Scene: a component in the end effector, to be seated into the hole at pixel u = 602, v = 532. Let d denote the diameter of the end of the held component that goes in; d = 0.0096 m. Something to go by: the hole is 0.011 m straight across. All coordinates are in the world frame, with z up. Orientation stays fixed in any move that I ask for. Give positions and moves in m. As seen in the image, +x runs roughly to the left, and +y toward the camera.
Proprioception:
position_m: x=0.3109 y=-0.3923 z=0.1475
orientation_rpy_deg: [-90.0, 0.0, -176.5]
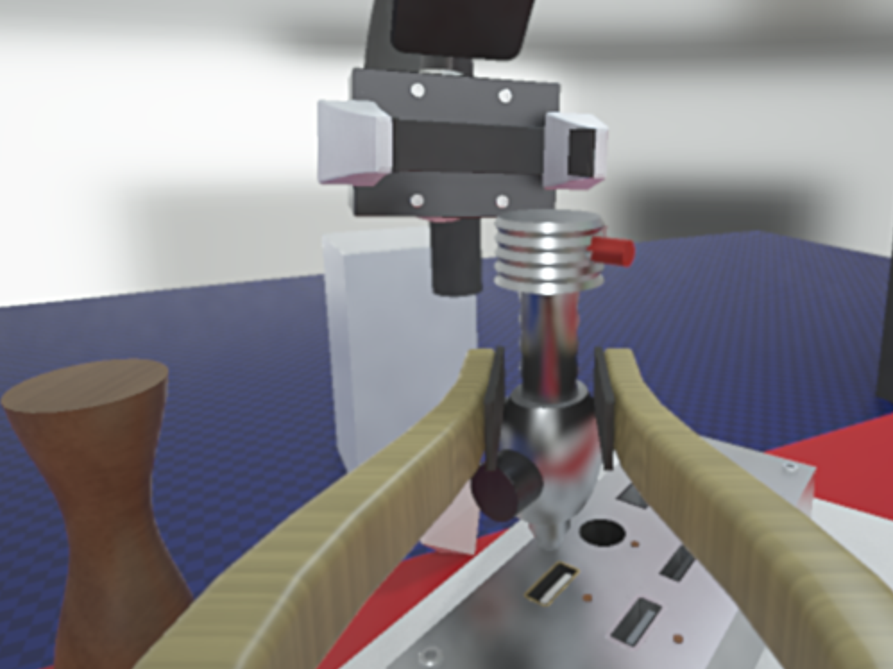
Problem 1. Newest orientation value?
[-90.0, 0.0, -176.5]
